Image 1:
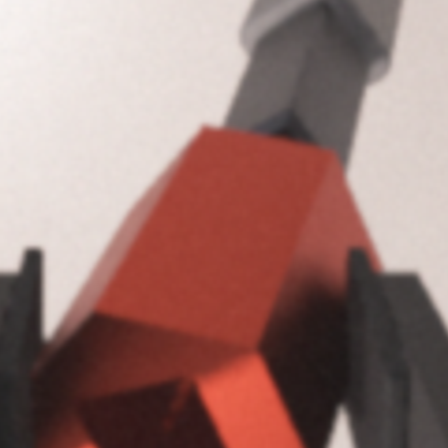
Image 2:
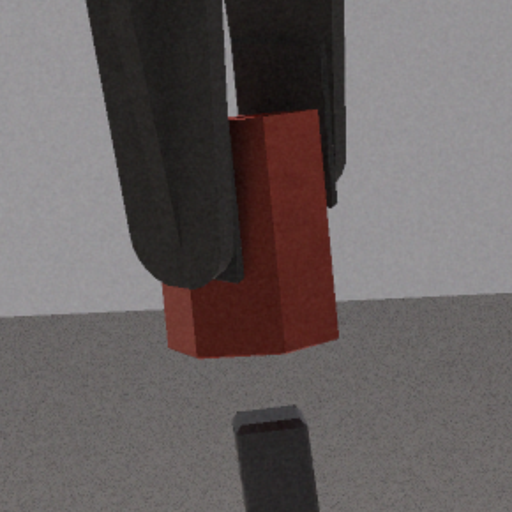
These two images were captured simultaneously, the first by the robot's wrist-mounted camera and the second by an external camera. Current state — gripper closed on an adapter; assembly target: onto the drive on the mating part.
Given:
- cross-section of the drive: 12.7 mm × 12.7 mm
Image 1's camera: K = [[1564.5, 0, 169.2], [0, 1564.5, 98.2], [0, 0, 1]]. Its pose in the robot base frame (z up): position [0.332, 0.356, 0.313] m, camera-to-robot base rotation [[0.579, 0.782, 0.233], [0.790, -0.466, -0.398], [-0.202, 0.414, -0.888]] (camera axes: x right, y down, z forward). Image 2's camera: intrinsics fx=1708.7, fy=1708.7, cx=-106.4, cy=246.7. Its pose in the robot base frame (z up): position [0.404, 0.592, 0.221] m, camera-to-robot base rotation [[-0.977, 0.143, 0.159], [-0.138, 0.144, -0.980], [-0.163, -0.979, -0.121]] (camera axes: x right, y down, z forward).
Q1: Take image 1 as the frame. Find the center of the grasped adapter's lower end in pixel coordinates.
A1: (255, 236)
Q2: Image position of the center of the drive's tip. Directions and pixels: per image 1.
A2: (275, 174)
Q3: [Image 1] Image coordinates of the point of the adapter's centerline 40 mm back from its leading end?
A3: (161, 441)
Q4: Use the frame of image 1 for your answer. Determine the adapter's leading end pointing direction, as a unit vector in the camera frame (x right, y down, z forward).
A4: [0.27, -0.40, 0.87]
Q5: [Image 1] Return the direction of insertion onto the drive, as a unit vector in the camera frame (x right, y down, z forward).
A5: [0.20, -0.41, 0.89]
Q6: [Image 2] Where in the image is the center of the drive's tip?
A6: (267, 414)
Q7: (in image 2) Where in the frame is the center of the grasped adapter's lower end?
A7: (252, 344)
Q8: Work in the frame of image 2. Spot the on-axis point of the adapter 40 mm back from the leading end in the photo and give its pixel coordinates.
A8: (230, 122)
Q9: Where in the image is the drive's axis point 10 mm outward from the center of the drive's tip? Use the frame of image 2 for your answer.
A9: (260, 360)
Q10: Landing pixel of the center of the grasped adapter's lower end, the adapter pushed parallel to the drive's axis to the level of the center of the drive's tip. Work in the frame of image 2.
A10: (262, 413)
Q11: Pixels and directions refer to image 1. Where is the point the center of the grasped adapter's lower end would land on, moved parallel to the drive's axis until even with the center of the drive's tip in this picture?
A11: (271, 185)
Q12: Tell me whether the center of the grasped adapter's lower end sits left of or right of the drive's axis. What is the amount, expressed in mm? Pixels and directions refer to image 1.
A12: left, 0.1 mm
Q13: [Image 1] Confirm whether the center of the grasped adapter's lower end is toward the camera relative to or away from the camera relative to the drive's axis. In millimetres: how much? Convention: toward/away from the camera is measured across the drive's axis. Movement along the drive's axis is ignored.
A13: away, 1.6 mm
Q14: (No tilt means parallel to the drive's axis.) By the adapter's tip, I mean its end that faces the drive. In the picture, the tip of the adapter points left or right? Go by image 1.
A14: right
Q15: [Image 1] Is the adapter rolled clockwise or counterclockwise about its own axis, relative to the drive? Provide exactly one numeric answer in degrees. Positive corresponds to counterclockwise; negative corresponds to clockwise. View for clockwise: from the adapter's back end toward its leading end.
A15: -12
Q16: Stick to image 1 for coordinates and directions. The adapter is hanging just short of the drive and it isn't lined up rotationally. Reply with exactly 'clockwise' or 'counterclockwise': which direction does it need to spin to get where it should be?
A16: counterclockwise
